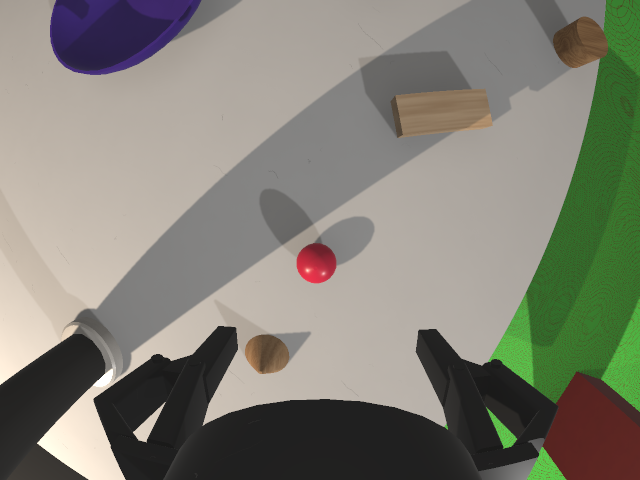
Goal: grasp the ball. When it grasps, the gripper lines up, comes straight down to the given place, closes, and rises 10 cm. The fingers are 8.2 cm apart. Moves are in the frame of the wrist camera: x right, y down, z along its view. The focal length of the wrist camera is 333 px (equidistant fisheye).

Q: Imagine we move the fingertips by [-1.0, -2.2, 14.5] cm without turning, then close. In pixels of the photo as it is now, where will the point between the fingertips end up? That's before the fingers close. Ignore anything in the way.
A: [312, 267]

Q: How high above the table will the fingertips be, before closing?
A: 1.7 cm

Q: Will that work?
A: Yes.
